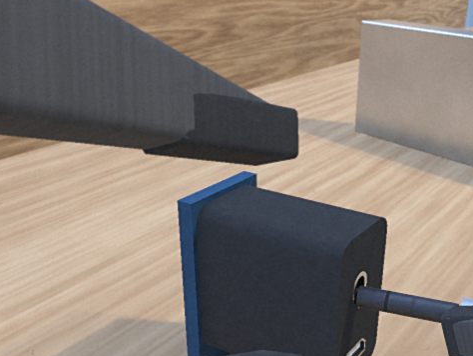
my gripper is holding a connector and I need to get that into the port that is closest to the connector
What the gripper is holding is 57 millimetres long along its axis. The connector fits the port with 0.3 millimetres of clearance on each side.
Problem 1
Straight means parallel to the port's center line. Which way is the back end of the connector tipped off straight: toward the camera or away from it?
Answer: The back end is tipped away from the camera.

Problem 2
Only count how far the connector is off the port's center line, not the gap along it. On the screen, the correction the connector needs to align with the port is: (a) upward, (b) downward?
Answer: (a) upward

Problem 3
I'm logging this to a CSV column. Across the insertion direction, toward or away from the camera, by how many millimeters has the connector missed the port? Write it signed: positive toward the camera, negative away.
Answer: 2

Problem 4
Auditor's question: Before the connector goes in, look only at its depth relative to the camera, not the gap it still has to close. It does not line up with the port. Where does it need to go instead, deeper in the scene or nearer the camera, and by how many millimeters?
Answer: Deeper in the scene, 2 mm

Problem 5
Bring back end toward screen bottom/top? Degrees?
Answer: Toward screen bottom, 6.0°

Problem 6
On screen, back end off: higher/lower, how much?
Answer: Higher, 6.0°

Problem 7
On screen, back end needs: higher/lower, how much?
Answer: Lower, 6.0°
